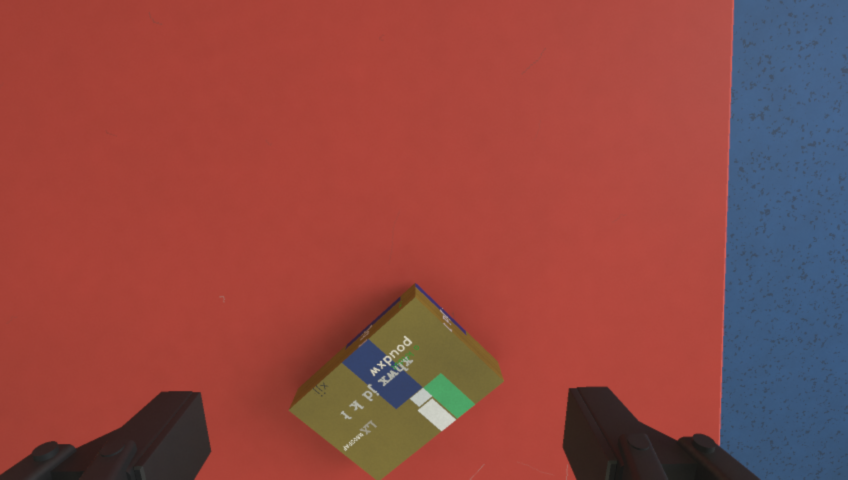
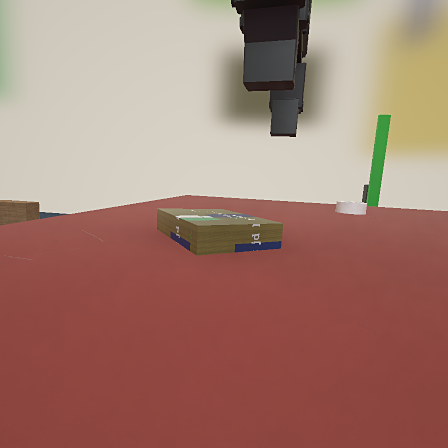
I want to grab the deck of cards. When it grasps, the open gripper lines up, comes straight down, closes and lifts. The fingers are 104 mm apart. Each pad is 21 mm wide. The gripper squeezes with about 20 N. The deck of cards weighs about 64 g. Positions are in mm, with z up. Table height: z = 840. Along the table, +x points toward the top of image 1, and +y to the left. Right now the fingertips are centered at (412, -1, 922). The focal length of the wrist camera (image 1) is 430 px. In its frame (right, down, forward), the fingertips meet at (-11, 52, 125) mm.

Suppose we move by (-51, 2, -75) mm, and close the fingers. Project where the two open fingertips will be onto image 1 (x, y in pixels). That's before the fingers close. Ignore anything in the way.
(290, 402) and (501, 400)

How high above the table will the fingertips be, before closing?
7 mm

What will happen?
It's held firmly, and lifts cleanly.

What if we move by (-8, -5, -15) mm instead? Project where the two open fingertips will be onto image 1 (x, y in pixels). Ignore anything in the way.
(246, 410) and (561, 407)
